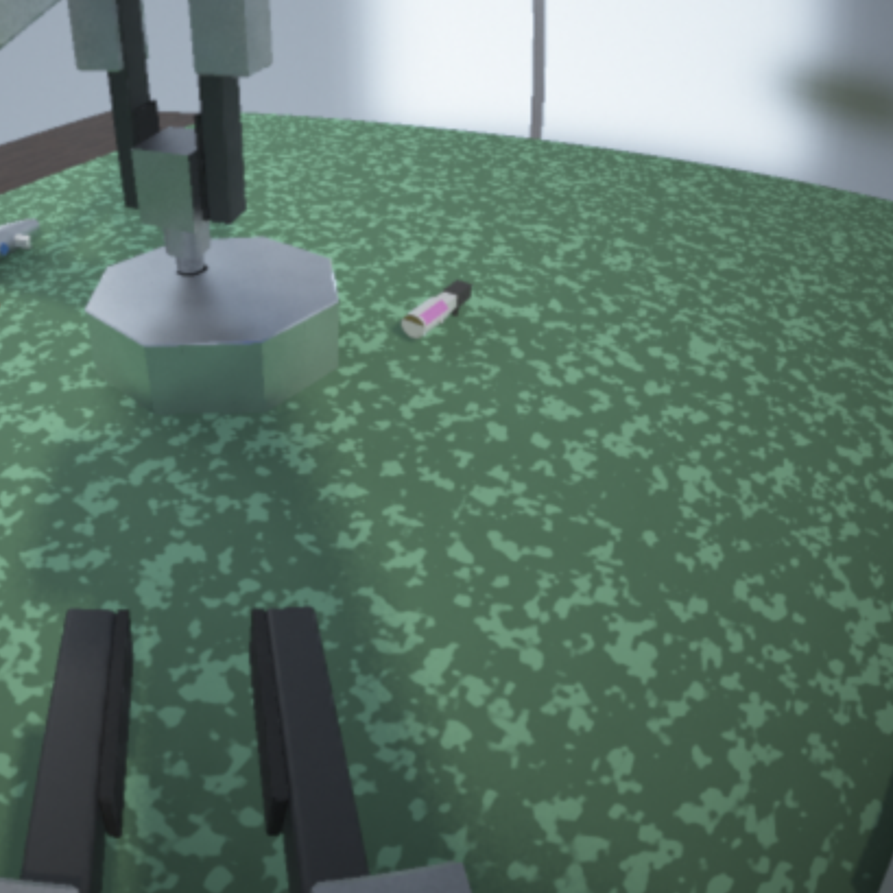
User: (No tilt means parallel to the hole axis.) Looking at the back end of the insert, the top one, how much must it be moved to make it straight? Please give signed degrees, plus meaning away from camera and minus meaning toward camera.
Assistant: +6°
